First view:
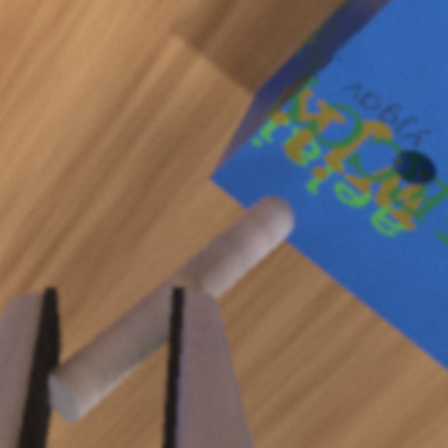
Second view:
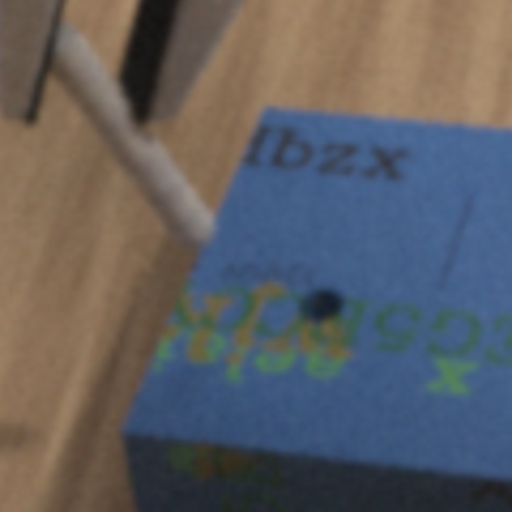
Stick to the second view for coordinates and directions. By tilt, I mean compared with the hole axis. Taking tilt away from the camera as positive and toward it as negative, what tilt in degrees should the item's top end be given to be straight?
+2.3°
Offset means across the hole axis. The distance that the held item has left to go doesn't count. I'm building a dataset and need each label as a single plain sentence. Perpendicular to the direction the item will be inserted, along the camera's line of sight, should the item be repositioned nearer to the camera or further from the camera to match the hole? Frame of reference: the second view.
It should be repositioned further from the camera.
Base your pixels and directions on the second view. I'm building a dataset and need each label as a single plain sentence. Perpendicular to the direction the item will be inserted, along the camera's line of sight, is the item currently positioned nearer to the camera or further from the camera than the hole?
It is positioned nearer to the camera.
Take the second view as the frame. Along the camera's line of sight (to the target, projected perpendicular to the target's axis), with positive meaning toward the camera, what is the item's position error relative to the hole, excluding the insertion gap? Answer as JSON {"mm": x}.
{"mm": 0.9}
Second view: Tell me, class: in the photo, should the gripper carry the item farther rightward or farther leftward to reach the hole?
It should carry it farther rightward.
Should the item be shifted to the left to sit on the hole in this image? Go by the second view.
No
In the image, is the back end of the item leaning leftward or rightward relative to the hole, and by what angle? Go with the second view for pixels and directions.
Leftward, 20.5°
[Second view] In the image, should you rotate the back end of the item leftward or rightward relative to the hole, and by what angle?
Rightward, 20.5°
